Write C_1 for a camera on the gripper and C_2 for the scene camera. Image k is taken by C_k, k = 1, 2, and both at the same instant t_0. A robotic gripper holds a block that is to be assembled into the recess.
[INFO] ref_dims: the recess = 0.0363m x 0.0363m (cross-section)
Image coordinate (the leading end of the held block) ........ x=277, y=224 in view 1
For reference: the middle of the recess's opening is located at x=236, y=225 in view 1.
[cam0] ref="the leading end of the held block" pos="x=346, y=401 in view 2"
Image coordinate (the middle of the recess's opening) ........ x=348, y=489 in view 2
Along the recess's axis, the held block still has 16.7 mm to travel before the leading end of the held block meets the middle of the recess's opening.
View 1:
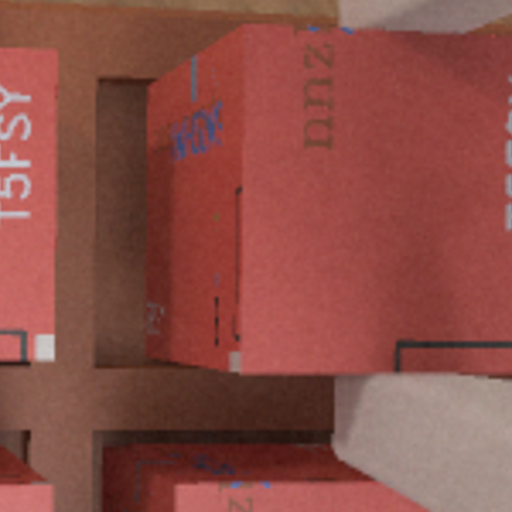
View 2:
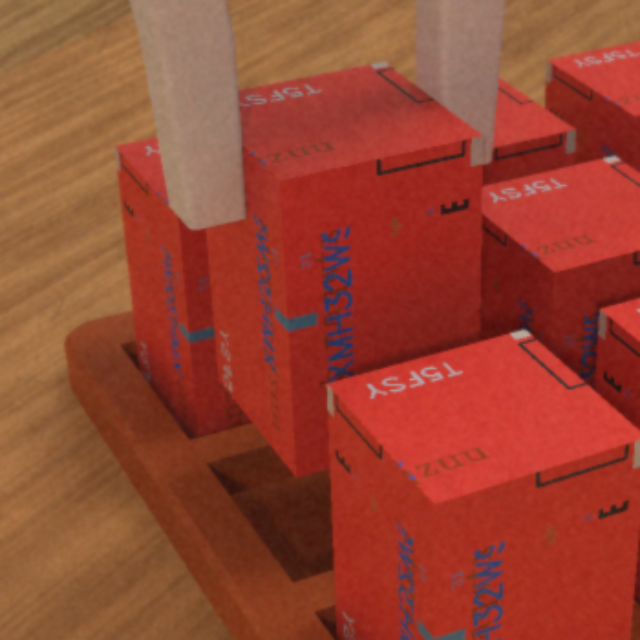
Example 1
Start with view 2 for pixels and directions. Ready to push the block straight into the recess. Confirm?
Yes. It's lined up and straight, so push it straight in.

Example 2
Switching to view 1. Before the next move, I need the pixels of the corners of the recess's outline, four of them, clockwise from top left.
x=96, y=76, x=375, y=87, x=371, y=369, x=93, y=367

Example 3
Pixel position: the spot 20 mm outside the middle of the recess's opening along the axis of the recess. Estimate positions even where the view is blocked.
x=275, y=219

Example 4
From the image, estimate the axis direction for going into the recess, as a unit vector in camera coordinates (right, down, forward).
[-0.22, -0.03, 0.98]

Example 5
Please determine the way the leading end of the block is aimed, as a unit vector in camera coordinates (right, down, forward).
[-0.21, -0.02, 0.98]

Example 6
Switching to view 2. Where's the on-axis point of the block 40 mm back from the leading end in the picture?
x=337, y=174

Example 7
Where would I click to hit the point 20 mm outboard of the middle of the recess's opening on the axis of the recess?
x=345, y=387

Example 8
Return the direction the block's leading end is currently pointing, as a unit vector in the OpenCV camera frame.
[-0.01, 0.84, 0.55]

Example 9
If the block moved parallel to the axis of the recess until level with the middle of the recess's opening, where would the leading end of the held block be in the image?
x=348, y=485

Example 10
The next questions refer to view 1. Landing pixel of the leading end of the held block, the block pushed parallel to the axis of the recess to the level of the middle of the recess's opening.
x=244, y=229
